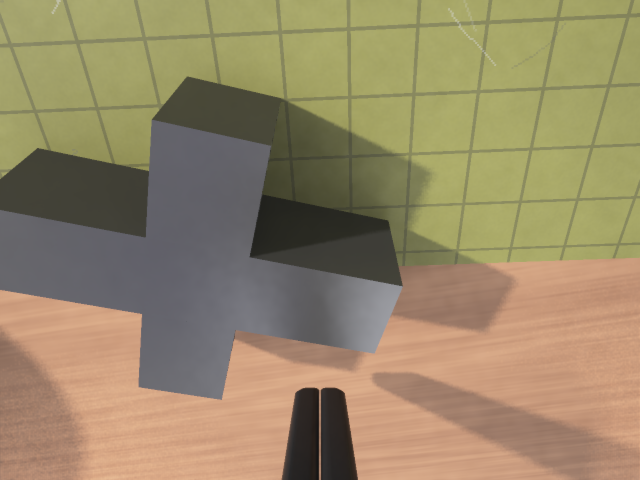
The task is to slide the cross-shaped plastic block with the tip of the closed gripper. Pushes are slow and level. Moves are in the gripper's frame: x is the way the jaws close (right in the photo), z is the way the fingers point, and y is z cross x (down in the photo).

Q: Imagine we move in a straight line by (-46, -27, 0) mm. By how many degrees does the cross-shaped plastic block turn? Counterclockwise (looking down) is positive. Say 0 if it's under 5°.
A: -42
